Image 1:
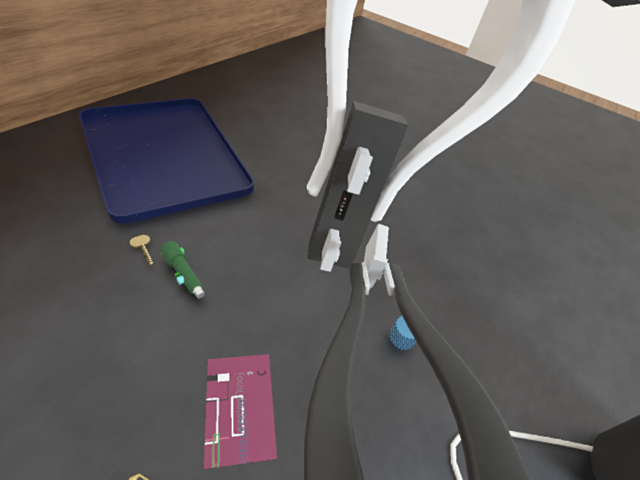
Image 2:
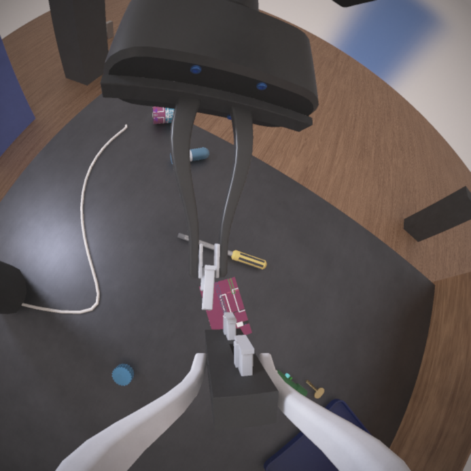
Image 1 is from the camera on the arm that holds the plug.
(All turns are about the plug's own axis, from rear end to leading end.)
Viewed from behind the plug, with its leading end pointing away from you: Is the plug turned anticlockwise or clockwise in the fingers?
clockwise

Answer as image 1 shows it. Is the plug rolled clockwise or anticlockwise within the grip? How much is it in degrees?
13.8 degrees clockwise

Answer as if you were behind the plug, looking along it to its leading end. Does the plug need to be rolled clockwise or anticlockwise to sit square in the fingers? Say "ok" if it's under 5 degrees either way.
anticlockwise
